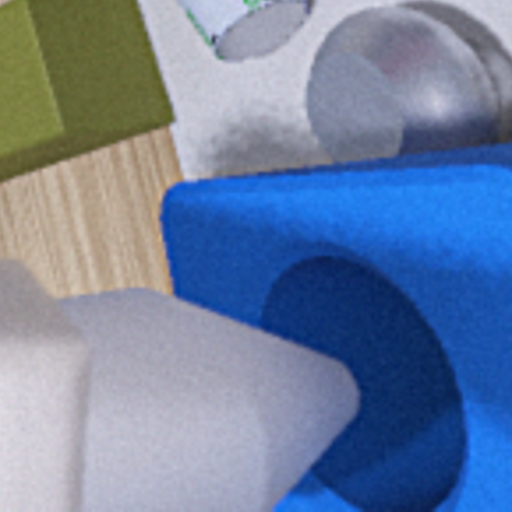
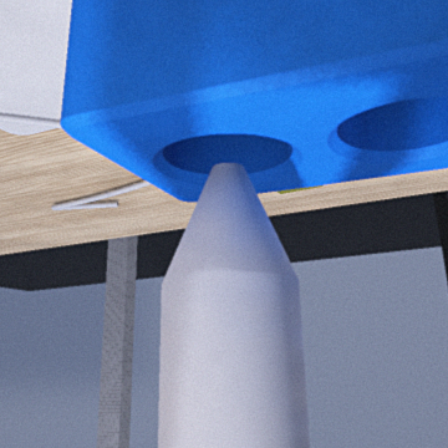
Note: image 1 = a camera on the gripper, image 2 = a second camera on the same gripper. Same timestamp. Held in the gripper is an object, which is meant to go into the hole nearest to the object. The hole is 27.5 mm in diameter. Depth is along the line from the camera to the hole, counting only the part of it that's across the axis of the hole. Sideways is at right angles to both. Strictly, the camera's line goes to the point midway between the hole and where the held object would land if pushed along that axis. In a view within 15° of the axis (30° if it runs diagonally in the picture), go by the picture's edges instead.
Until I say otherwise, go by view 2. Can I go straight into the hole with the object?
Yes. It's lined up and straight, so guide it straight in.
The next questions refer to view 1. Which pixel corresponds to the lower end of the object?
(334,388)
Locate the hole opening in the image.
(341,387)
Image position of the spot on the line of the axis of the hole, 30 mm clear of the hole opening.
(129,427)
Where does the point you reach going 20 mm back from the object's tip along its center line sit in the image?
(194,414)
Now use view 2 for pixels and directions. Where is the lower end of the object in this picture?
(228,168)
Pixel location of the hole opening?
(228,162)
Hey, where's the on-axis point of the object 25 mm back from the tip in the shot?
(230,289)
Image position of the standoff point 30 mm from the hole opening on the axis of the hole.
(231,310)
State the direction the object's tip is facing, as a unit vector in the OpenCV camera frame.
[-0.03, -0.93, 0.36]
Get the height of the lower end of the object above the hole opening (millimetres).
1.2 mm
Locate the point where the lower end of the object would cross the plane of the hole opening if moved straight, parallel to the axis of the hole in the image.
(228,162)
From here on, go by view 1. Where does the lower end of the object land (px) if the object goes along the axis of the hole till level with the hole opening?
(341,387)
